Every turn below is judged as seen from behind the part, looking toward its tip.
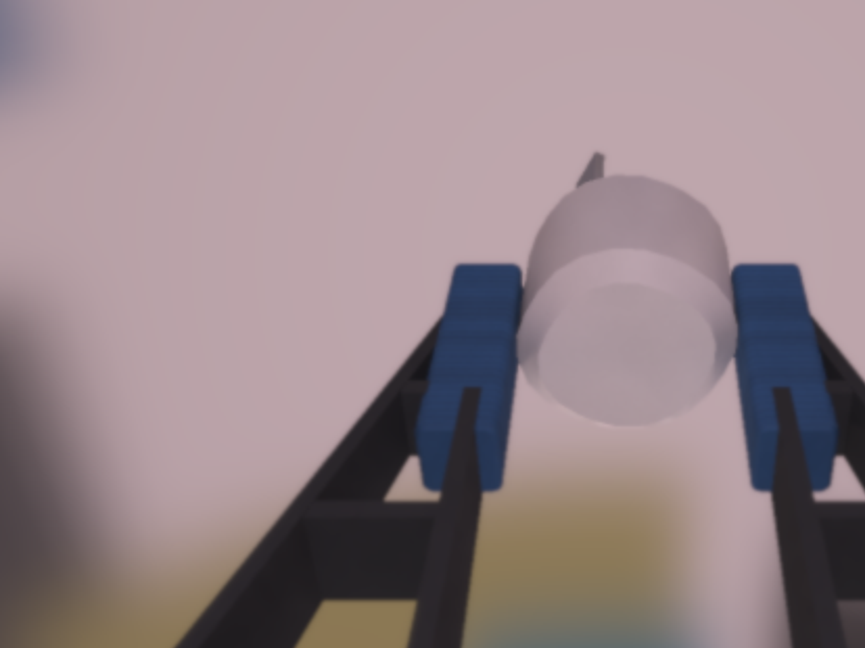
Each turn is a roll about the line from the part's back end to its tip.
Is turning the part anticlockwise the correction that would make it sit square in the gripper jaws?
Yes
